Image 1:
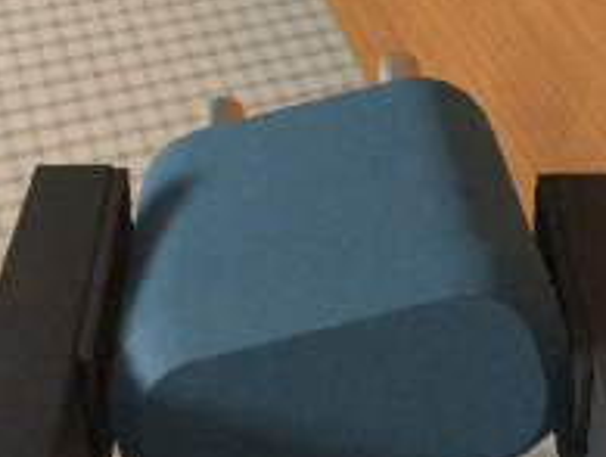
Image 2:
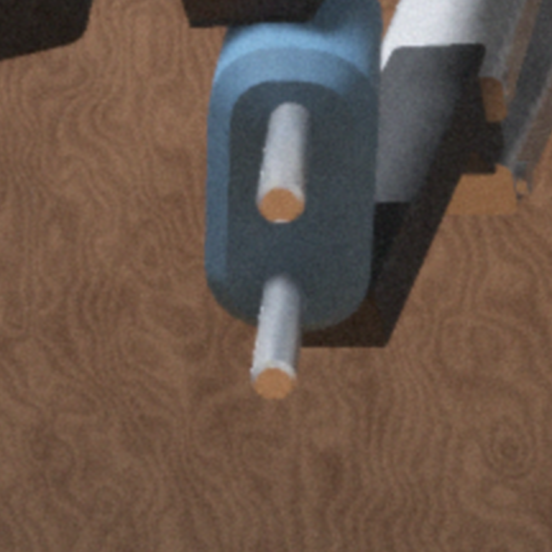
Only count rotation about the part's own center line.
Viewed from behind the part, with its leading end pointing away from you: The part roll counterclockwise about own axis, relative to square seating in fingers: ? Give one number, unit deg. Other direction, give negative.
14.1
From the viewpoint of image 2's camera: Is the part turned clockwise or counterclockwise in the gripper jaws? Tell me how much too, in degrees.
14.1° clockwise
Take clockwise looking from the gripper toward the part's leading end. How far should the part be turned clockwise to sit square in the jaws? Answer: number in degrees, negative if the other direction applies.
14.1
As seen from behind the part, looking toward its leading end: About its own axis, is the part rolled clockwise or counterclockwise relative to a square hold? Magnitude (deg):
14.1° counterclockwise
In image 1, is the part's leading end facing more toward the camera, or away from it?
Away
